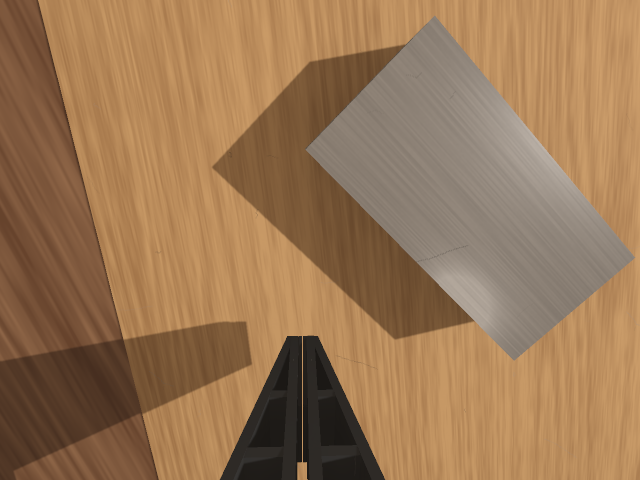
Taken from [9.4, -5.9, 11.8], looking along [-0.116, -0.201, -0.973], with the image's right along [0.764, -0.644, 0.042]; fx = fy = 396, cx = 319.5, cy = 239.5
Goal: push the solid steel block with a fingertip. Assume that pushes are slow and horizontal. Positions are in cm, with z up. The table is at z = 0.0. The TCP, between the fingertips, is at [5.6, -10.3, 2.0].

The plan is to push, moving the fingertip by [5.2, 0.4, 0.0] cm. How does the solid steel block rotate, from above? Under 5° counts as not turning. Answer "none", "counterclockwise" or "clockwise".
none
